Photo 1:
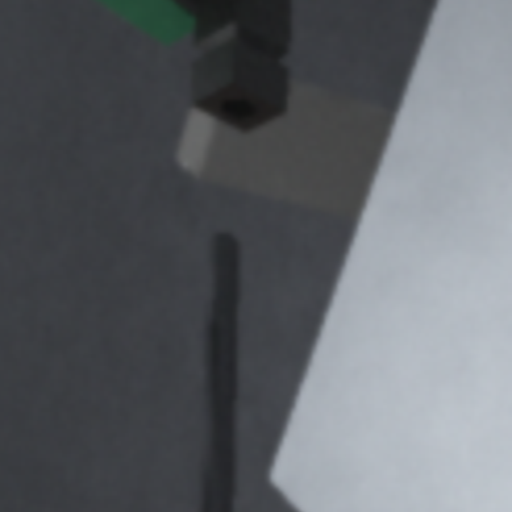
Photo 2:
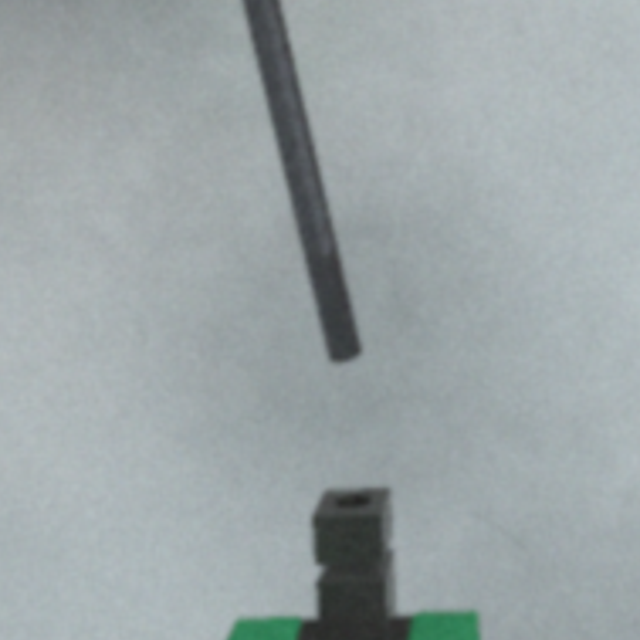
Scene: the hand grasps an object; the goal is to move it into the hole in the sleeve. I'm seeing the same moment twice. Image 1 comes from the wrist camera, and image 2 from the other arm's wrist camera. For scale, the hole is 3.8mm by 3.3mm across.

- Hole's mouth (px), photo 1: x=239, y=108
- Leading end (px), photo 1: x=223, y=240
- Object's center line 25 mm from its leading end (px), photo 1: x=217, y=475
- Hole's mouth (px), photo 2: x=352, y=501
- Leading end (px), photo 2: x=346, y=358
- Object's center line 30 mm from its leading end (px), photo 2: x=268, y=29
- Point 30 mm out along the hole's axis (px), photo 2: x=335, y=180
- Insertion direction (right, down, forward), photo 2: [0.03, 0.99, 0.14]
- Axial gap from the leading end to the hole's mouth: 14.0 mm
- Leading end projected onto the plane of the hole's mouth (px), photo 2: x=354, y=505
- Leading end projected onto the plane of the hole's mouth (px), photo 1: x=229, y=105
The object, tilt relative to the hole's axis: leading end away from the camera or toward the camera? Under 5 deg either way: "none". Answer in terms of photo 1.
Away
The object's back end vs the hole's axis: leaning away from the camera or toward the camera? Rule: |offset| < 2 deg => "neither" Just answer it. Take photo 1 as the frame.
Toward
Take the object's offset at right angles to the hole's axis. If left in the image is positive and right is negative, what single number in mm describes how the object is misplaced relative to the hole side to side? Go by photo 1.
+0.9 mm
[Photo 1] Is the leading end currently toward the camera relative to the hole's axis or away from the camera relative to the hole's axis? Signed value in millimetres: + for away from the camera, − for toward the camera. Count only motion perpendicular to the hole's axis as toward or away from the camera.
-0.4
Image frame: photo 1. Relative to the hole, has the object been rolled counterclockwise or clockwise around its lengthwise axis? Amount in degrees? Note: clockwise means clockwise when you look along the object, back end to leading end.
Unclear from this view: probably between 36 deg clockwise and 6 deg clockwise. I'd look again from closer, or from another side.
